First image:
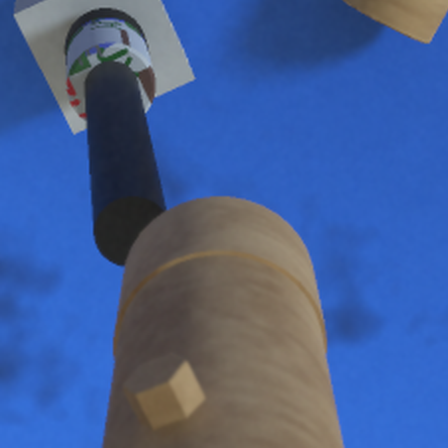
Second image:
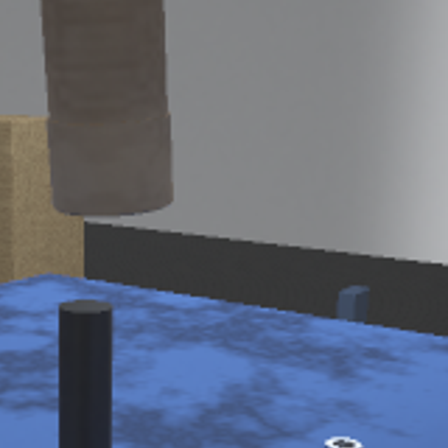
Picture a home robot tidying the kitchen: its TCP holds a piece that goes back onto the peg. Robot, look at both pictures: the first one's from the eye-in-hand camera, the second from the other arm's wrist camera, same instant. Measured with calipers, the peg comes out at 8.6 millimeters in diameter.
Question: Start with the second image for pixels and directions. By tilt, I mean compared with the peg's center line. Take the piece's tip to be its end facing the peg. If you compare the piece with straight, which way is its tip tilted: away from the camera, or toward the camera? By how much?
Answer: Away from the camera, 5.1 degrees

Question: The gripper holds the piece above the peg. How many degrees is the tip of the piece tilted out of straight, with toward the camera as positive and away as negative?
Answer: -5.1°

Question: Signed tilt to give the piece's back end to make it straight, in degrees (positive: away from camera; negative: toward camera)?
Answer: +5.1°

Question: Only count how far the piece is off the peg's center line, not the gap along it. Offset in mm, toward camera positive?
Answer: -6.7 mm

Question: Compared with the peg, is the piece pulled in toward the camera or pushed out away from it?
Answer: Pushed out

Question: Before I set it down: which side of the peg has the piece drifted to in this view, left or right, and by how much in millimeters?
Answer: Right, 4.2 millimeters

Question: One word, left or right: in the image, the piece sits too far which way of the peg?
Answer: right

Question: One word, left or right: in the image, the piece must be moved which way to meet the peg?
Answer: left

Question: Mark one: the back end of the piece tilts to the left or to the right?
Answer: left

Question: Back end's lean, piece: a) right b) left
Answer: b
